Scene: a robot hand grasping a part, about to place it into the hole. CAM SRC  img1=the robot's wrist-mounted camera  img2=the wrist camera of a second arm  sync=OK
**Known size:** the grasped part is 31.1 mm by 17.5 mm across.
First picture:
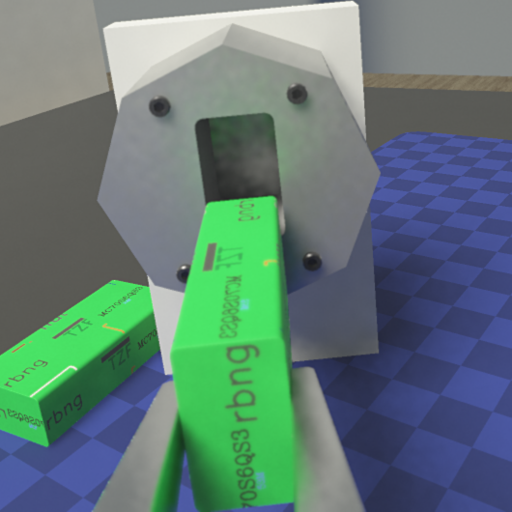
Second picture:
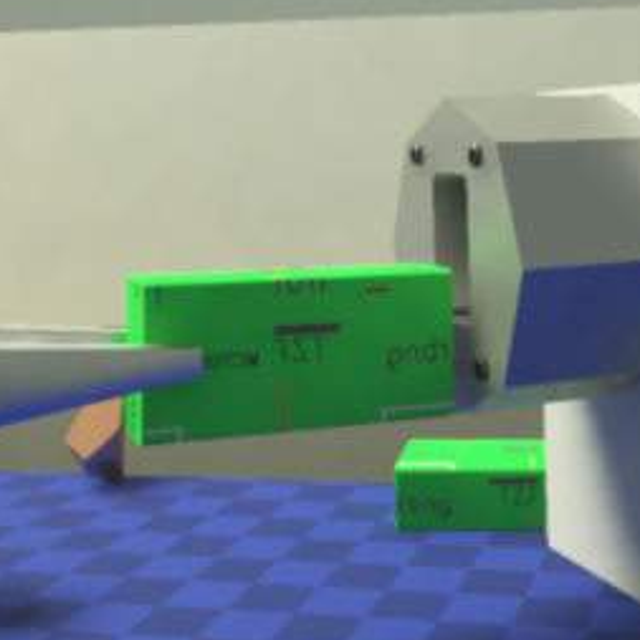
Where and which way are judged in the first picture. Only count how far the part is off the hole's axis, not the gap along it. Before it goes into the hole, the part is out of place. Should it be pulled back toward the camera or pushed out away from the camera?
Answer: Pulled back
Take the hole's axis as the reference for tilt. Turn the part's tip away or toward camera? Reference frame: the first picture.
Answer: toward
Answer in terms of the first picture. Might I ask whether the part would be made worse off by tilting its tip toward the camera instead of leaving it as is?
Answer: No
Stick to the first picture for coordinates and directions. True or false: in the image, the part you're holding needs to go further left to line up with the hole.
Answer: True
